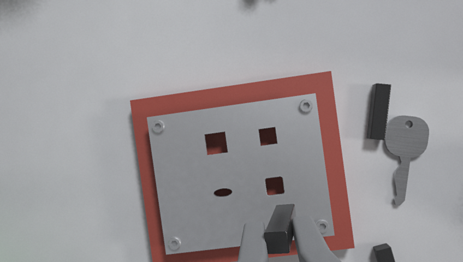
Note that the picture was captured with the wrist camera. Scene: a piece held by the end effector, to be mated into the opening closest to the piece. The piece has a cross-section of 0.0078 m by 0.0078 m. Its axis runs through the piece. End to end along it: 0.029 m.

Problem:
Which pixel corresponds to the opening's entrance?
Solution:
(274, 186)
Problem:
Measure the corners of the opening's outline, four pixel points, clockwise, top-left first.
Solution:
(264, 178), (282, 176), (284, 193), (267, 196)
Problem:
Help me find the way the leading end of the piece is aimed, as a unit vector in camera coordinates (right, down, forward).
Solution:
[0.25, -0.15, 0.96]
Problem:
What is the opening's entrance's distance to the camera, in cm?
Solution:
19.9 cm
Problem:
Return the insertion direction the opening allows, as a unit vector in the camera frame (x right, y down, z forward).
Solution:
[0.08, -0.03, 1.00]
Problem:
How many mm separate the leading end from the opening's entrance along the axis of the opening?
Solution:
Unclear when looking along the axis: probably 24 to 45 mm. A side view would help.
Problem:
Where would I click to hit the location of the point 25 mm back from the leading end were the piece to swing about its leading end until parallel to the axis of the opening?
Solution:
(291, 229)
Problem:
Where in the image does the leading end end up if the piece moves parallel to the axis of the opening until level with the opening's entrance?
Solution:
(281, 197)
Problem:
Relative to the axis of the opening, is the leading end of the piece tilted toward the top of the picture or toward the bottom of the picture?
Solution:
up
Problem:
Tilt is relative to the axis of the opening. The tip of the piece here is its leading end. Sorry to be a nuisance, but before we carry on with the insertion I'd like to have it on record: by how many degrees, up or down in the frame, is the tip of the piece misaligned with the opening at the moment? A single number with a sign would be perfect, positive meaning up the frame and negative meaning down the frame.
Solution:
+7.3°
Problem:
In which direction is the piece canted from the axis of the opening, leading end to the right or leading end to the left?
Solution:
right
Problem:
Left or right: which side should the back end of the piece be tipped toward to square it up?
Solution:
Right
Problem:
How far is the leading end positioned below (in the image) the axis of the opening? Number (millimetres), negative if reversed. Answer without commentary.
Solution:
5
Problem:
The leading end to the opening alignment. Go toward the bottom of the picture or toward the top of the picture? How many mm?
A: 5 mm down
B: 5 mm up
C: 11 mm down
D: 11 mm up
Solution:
B
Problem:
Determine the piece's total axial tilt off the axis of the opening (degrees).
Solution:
12.5°
